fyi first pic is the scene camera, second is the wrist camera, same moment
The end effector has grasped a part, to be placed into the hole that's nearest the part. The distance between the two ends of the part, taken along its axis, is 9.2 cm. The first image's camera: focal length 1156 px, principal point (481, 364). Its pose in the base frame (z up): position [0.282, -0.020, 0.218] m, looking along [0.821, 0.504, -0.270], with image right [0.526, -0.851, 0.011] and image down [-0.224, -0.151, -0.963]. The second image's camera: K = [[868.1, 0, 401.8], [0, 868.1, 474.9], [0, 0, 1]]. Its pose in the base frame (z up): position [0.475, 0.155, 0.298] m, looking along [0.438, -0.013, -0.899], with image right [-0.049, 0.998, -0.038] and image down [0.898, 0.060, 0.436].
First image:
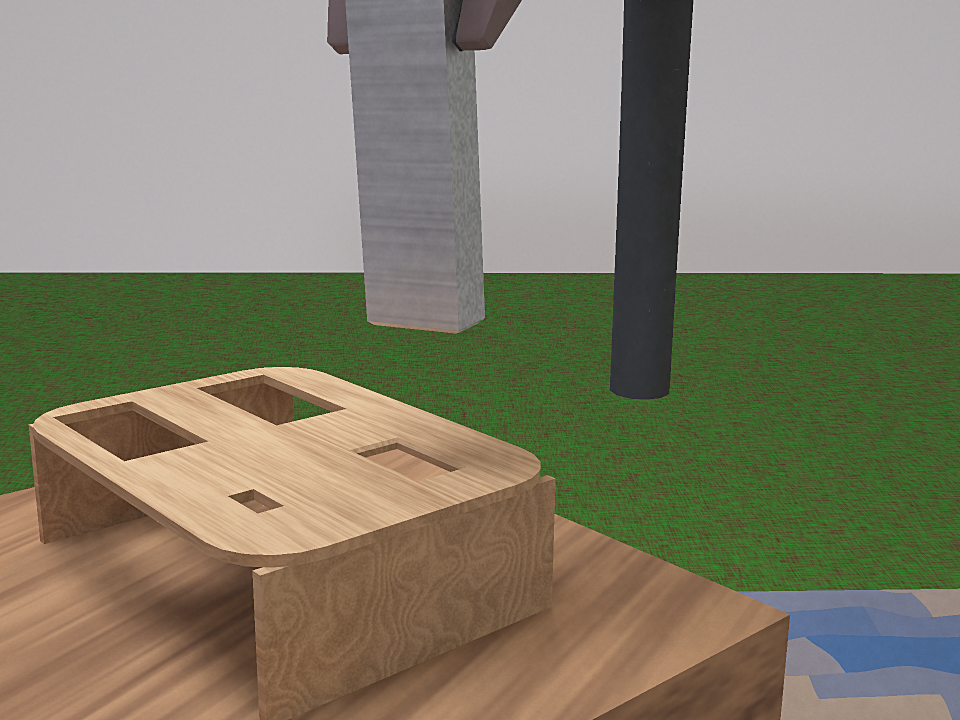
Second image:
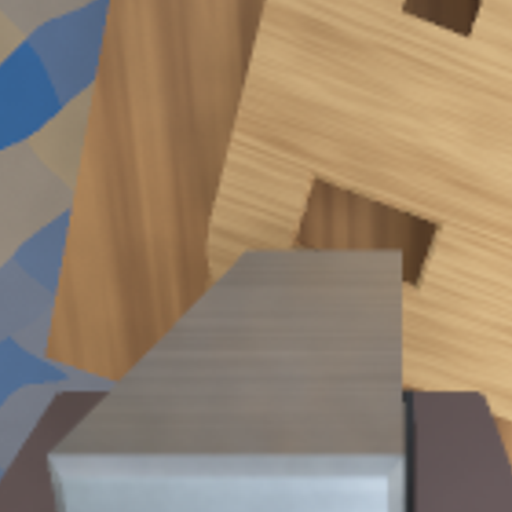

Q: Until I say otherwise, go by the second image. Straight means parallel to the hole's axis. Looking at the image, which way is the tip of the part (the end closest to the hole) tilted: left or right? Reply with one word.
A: left
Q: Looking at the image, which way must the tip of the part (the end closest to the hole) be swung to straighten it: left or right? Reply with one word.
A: right
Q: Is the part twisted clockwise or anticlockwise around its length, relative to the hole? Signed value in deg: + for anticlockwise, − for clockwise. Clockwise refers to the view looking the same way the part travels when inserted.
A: 20
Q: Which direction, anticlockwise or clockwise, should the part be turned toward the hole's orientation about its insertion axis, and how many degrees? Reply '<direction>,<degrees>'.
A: clockwise,20
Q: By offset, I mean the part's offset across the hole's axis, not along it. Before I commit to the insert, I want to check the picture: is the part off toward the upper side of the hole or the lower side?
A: It's off toward the lower side in the picture.
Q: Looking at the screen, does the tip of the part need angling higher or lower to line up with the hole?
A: Higher
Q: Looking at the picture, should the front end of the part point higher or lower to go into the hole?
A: higher
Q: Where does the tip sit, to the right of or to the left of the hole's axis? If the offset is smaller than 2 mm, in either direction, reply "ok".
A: left
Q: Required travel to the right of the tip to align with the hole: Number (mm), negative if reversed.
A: 4.1
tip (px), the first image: (426, 324)
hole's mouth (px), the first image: (407, 458)
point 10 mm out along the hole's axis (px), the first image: (407, 421)
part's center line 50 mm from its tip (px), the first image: (415, 118)
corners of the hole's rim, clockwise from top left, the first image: (354, 450), (397, 439), (462, 466), (419, 479)
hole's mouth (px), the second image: (365, 234)
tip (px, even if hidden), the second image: (326, 287)
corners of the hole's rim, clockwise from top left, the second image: (313, 178), (438, 225), (415, 287), (293, 243)
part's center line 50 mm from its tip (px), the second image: (293, 374)
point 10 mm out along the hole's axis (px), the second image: (361, 243)
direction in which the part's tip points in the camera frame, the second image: [0.00, -0.41, 0.91]
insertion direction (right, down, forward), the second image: [0.04, -0.44, 0.90]
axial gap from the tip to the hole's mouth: 35.3 mm
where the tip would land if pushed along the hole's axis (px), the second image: (346, 247)
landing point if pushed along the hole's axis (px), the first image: (426, 458)
